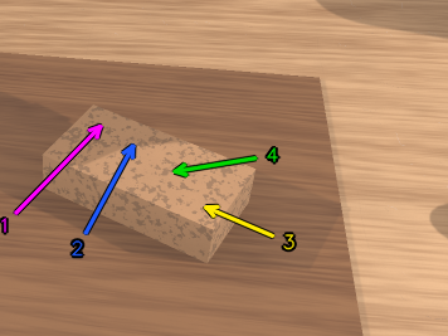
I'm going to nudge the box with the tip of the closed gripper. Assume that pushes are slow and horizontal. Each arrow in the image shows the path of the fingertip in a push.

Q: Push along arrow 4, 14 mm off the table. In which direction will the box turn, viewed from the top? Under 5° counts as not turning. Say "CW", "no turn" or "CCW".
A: CW
